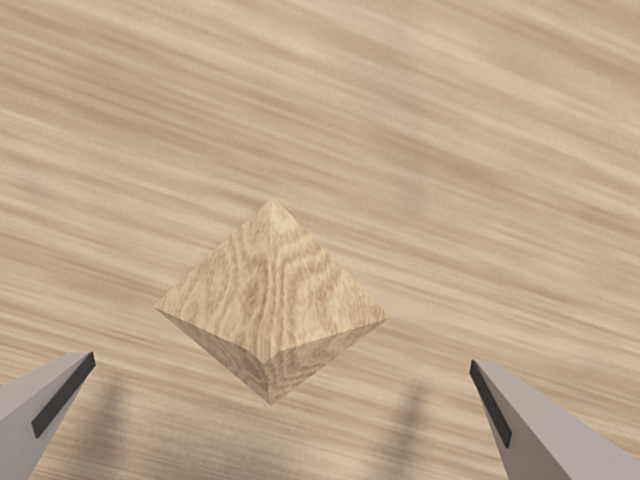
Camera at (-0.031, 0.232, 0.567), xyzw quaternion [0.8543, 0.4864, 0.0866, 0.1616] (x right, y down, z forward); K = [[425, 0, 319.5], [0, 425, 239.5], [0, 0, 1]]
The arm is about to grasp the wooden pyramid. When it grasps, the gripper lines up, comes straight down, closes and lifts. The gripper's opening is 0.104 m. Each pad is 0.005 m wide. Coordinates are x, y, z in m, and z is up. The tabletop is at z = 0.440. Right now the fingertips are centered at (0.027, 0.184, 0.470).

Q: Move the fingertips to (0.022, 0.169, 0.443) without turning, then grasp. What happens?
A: It slips out of the fingers as they lift.
